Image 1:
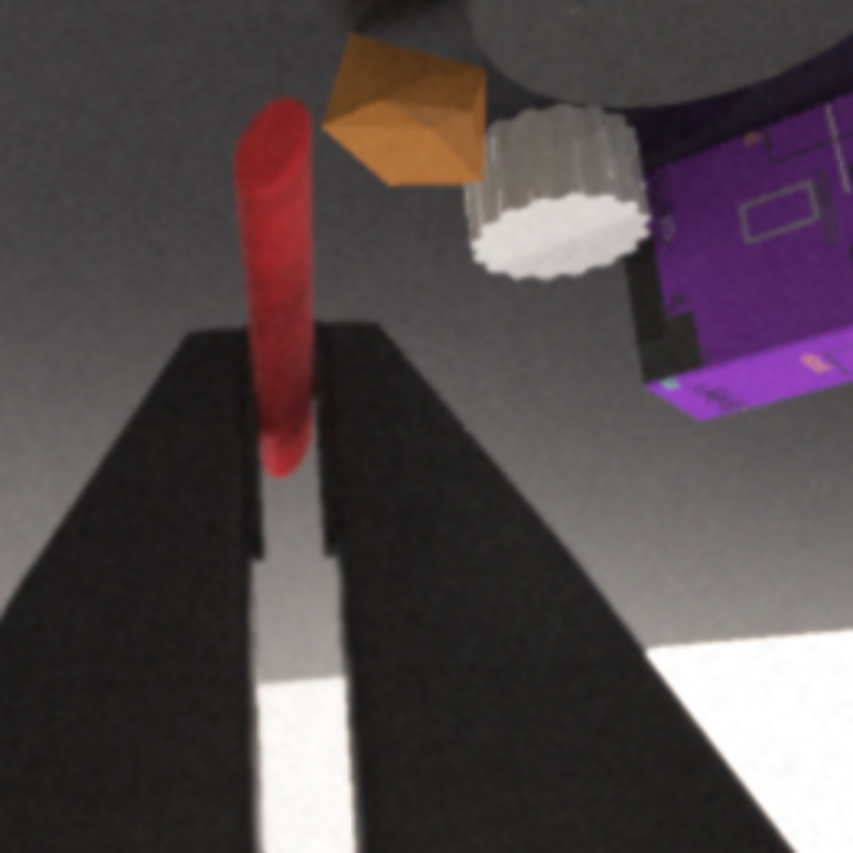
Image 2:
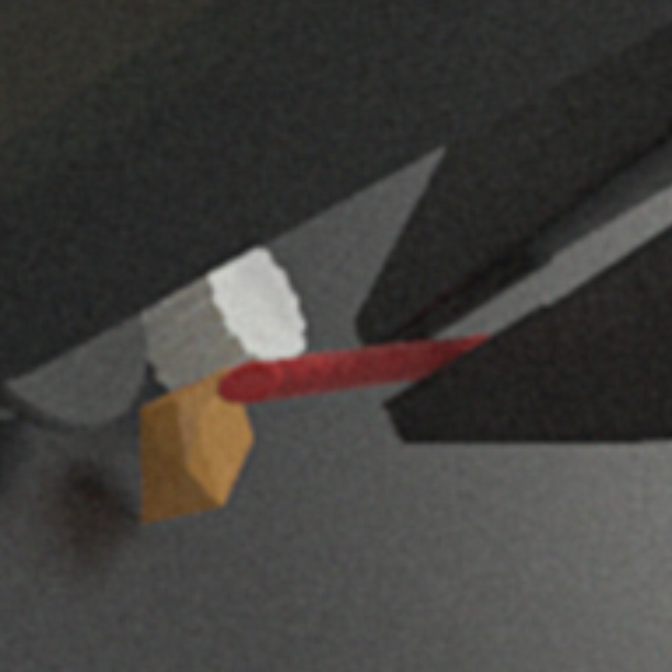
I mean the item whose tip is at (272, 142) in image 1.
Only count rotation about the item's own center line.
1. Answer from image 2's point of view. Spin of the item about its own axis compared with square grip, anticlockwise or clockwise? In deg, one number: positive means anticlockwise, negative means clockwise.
-21
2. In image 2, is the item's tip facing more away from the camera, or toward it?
toward
